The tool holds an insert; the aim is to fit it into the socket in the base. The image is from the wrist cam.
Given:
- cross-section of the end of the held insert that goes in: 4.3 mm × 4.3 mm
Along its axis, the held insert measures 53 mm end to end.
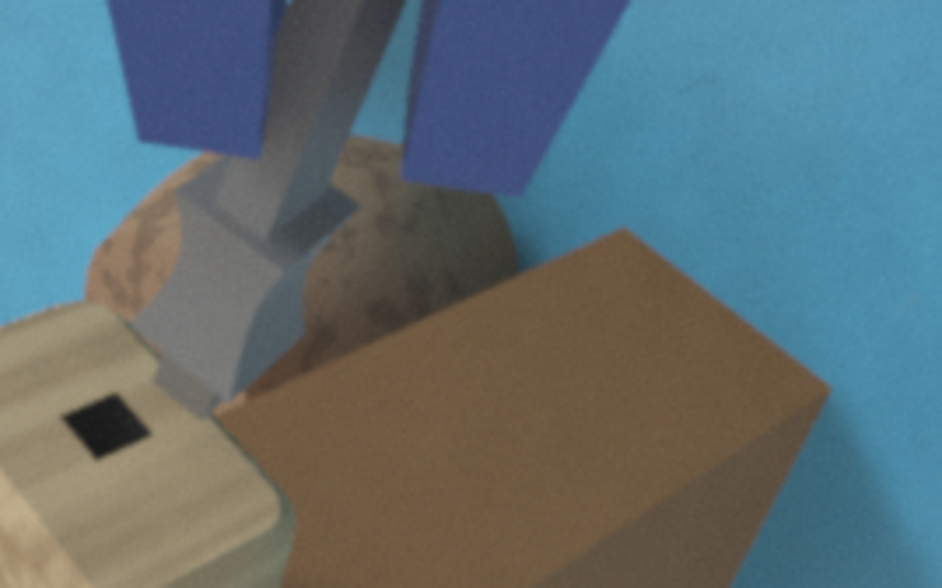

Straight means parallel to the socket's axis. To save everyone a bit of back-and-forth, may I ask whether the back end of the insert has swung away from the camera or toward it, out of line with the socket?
Toward
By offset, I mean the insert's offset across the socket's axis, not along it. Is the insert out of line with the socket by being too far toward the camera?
No
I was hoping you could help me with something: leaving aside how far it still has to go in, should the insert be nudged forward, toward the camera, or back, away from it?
forward
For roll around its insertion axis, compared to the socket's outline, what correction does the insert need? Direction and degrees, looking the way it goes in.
Clockwise 17°
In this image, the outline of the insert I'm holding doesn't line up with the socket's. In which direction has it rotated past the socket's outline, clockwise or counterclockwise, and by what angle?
Counterclockwise, 17°.
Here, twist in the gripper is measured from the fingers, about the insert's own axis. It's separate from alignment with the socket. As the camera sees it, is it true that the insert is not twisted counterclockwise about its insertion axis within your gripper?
Yes
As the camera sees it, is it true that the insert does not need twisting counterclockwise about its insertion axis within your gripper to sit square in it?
No
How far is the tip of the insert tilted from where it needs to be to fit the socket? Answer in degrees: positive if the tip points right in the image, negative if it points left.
-7°
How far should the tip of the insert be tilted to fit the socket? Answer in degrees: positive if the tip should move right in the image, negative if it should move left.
+7°
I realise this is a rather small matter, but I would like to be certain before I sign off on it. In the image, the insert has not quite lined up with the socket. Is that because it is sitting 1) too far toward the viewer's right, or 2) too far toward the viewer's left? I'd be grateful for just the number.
1
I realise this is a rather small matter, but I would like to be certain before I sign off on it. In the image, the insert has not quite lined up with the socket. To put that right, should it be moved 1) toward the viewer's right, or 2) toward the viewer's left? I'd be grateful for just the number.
2
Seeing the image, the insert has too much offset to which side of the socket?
The right
